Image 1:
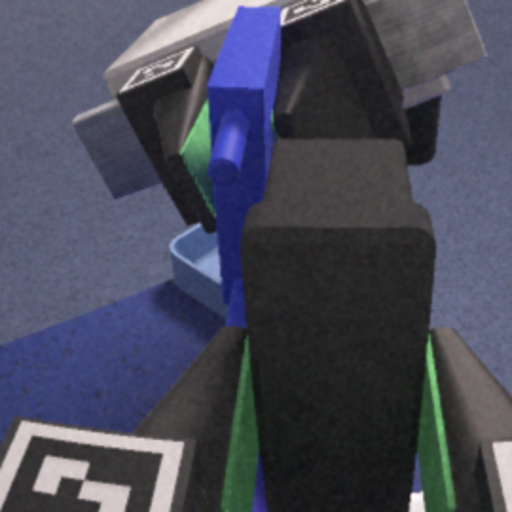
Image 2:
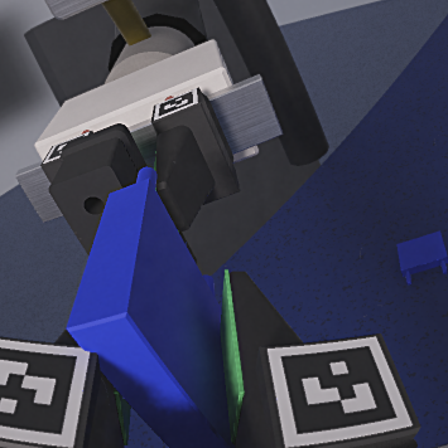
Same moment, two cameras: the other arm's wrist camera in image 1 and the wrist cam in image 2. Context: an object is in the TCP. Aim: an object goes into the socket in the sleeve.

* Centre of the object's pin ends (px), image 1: x=228, y=268
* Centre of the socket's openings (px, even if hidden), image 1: x=338, y=291
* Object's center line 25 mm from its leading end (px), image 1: x=246, y=178
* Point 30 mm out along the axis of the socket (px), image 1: x=338, y=188
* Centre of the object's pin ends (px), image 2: x=178, y=231
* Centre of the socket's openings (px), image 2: x=124, y=257
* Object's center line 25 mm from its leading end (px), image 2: x=176, y=297
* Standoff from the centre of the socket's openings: 1 mm
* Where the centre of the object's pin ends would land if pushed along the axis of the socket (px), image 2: x=178, y=228
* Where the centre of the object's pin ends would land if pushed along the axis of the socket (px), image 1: x=228, y=272

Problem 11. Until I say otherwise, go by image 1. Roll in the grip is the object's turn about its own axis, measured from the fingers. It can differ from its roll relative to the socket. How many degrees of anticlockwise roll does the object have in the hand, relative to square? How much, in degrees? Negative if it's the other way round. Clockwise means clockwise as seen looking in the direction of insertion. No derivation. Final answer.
25

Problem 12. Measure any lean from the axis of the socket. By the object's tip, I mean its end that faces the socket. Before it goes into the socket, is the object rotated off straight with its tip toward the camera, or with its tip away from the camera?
It's rotated with its tip away from the camera.

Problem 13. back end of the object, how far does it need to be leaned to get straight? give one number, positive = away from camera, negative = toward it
+3°

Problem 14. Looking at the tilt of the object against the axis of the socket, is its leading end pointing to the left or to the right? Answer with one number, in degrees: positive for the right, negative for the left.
1

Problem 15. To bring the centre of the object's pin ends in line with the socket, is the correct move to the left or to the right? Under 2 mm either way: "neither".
Right

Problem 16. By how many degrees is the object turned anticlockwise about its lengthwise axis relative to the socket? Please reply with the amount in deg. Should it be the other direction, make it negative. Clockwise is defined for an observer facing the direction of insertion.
1

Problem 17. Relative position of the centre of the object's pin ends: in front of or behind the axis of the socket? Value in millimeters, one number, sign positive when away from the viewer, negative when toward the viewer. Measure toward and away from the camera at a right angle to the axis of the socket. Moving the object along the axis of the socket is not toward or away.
-1
